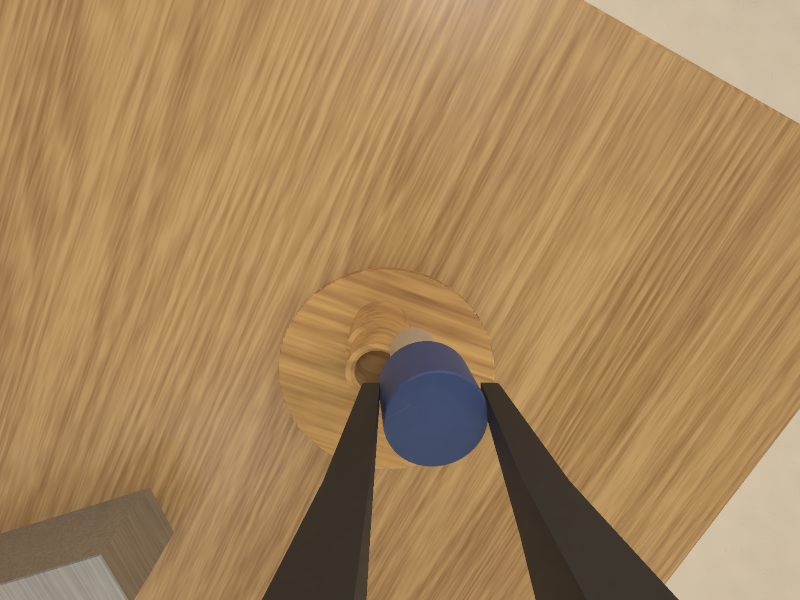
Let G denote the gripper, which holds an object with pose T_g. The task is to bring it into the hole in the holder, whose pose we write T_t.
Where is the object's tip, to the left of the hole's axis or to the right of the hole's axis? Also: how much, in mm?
13 mm right
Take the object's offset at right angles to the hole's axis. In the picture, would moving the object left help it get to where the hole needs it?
Yes
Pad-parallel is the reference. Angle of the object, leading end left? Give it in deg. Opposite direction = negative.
5
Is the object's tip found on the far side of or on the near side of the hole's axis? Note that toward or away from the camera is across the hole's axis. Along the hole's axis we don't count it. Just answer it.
Near side
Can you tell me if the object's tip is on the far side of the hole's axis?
No
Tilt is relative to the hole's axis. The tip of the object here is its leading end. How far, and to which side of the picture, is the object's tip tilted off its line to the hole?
5° to the left
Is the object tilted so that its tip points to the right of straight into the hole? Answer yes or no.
no
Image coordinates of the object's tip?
(413, 350)
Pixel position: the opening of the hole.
(376, 373)
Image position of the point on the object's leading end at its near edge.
(413, 327)
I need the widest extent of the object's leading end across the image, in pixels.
47
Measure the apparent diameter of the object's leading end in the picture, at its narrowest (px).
43
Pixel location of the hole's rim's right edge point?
(399, 373)
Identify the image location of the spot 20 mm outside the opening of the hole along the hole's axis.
(374, 397)
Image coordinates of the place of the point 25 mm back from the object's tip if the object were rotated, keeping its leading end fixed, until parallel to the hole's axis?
(415, 379)
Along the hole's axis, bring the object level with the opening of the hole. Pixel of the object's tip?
(412, 345)
